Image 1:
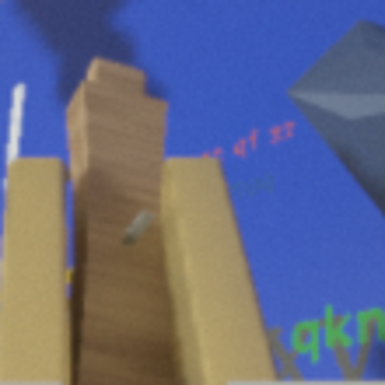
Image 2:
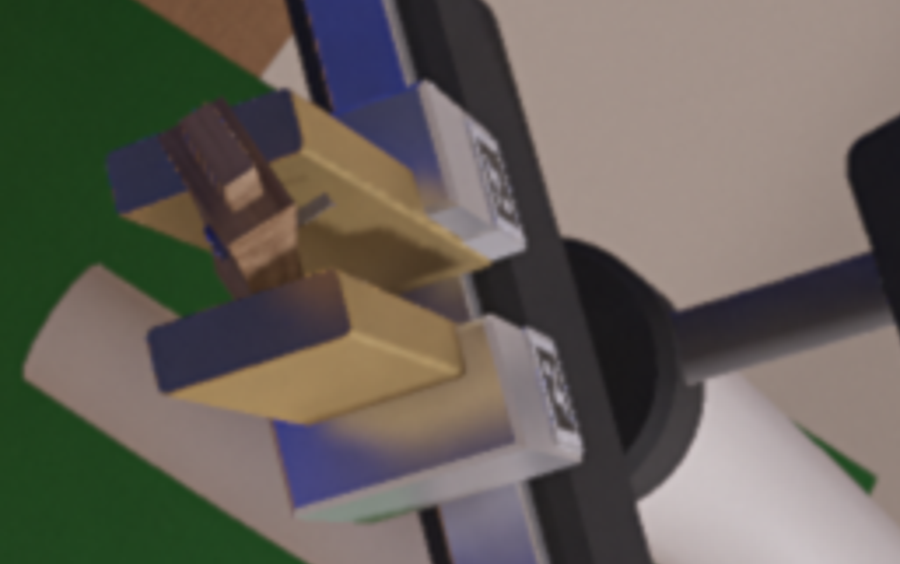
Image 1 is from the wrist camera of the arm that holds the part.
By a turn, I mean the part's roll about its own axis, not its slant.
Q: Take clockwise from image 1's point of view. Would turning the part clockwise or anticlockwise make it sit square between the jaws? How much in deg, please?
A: Anticlockwise, 19 degrees
